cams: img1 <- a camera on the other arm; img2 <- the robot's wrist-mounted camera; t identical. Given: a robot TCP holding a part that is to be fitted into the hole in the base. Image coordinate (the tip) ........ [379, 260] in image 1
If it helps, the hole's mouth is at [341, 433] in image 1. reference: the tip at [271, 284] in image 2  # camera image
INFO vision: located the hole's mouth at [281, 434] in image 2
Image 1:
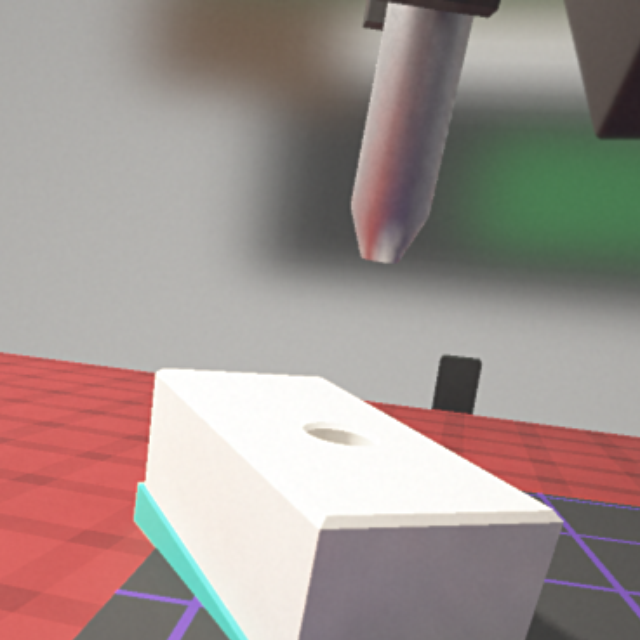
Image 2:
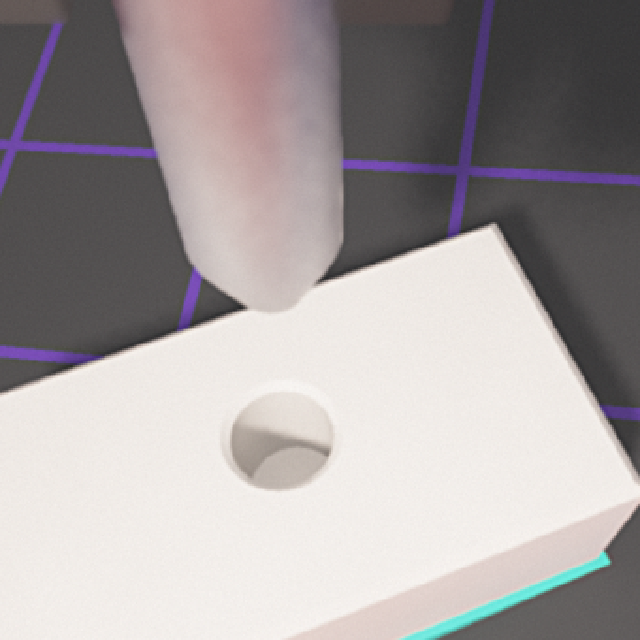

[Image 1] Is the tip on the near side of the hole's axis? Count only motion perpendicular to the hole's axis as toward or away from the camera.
Yes
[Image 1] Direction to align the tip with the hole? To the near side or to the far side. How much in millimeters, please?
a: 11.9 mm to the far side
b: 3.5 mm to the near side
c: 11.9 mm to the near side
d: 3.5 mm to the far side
d
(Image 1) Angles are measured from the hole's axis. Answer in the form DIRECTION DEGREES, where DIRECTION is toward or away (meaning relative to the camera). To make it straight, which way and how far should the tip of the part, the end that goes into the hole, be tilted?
toward 2
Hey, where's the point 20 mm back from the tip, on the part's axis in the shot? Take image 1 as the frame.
[400, 160]
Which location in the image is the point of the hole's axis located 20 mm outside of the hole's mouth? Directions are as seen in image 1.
[357, 352]
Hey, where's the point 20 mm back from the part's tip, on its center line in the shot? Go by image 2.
[253, 161]
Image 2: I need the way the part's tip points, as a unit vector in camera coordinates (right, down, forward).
[-0.02, 0.40, 0.92]
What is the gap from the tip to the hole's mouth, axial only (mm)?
41.0
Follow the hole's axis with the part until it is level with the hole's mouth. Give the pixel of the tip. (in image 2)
[303, 432]
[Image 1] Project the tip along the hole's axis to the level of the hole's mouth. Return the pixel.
[344, 438]
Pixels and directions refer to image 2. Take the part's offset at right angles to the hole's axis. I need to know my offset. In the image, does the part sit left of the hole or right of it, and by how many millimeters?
Right of it, 3.6 mm
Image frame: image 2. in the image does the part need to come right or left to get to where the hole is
left
